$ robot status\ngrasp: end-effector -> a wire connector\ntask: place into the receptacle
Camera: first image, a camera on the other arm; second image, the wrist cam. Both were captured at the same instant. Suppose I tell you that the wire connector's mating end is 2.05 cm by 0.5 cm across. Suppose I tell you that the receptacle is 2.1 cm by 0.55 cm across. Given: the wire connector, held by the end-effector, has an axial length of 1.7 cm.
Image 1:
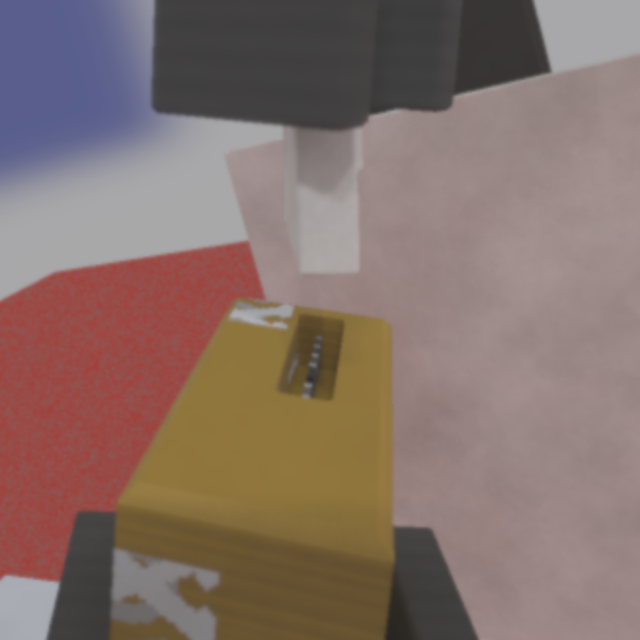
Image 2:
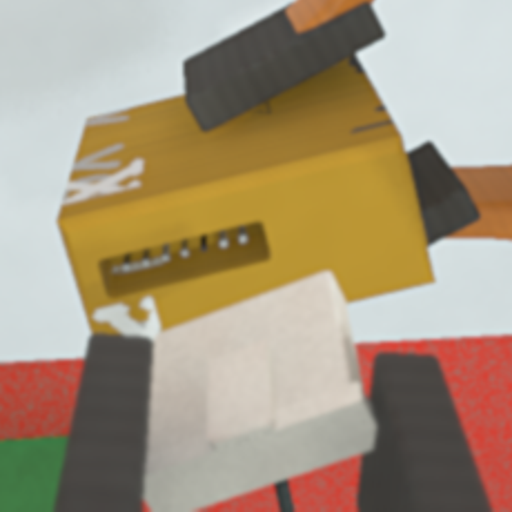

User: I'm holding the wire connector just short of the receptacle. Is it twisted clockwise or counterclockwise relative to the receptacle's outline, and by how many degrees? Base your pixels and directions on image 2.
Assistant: Counterclockwise, 10 degrees.
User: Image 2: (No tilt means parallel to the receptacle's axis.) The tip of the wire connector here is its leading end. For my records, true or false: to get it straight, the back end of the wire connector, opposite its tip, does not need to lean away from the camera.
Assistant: True
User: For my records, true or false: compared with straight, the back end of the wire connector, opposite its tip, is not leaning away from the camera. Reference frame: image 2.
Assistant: False
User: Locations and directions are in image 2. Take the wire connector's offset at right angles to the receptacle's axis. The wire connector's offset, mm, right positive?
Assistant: 7.1 mm
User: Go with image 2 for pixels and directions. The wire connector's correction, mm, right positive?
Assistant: -7.1 mm
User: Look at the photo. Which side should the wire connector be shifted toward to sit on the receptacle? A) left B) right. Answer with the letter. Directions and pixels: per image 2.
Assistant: A
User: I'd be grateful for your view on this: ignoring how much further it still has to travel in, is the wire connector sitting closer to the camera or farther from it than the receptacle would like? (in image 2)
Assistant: closer
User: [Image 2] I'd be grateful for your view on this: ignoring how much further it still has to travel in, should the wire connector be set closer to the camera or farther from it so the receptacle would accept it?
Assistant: farther
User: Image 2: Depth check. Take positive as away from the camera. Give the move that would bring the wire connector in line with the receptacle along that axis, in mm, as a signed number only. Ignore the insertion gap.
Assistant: +1.3
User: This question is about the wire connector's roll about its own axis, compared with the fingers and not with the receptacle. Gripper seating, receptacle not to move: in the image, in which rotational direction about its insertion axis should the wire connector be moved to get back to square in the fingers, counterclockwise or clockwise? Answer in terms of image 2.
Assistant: Clockwise
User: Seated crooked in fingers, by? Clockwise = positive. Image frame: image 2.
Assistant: -29°
